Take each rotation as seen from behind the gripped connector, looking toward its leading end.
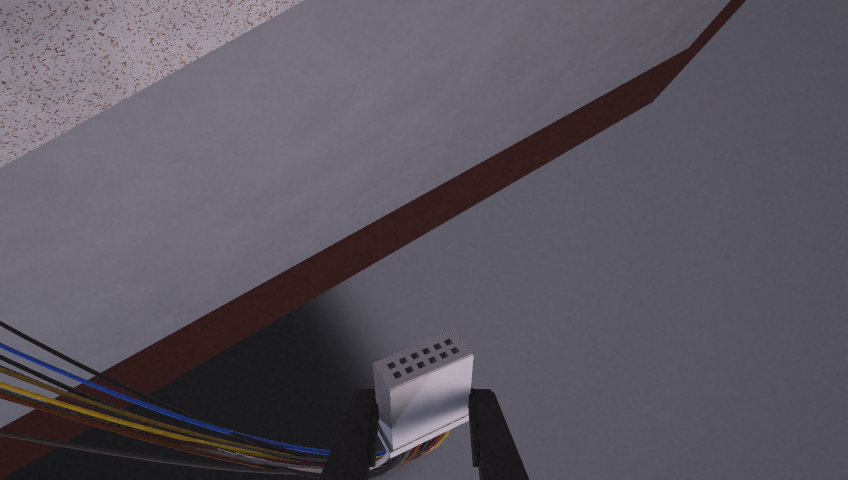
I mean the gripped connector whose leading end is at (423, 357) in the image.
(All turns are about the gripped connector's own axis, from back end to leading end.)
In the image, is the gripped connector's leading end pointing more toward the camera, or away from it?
toward
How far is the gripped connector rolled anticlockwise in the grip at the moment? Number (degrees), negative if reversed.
-29
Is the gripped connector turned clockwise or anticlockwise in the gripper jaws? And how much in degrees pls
29° clockwise
